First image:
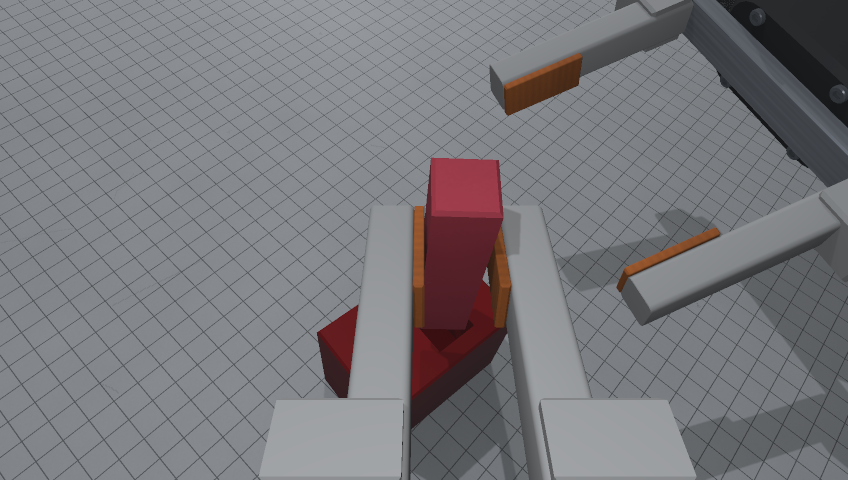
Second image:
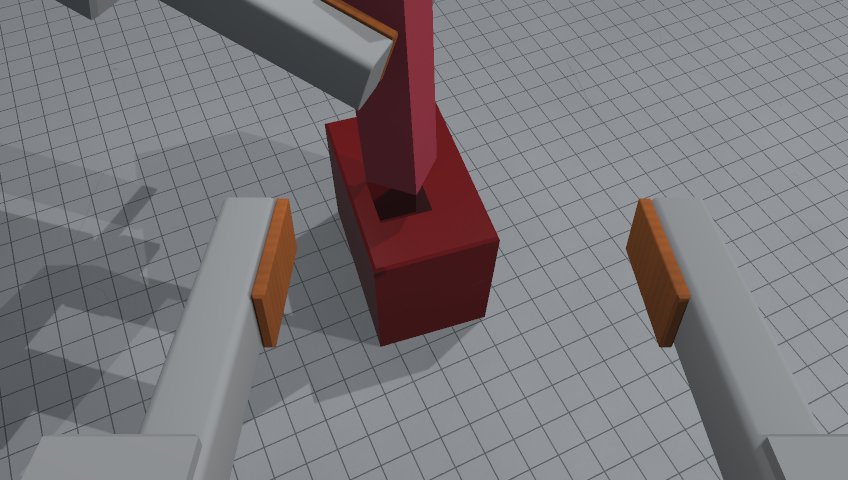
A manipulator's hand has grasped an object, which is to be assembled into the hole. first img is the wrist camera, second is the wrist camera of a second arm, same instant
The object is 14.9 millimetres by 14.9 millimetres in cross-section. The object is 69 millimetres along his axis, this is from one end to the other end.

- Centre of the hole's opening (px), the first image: (442, 321)
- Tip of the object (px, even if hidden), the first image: (440, 307)
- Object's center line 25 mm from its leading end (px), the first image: (447, 274)
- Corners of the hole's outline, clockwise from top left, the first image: (410, 317), (444, 292), (474, 325), (439, 352)
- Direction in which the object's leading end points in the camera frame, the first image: [-0.05, 0.48, 0.87]
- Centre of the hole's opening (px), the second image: (398, 196)
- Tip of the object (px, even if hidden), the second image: (402, 171)
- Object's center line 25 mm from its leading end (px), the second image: (396, 102)
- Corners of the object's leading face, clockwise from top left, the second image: (389, 149), (432, 161), (414, 194), (370, 181)
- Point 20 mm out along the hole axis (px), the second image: (397, 149)
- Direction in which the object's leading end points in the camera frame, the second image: [0.03, 0.60, 0.80]
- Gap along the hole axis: 9.6 mm
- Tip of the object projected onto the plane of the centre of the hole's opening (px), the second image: (402, 192)
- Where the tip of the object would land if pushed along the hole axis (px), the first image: (437, 320)
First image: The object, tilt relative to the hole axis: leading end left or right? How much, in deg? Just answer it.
1.1° right
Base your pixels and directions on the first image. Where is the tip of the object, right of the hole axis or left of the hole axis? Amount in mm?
1.7 mm left
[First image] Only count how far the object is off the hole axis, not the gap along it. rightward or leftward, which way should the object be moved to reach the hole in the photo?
rightward
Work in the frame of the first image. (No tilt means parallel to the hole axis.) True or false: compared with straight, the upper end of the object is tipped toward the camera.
True
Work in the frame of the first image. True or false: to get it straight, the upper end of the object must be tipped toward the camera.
False
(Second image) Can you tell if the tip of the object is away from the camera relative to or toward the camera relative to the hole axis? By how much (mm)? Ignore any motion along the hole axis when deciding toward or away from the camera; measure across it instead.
1.3 mm away
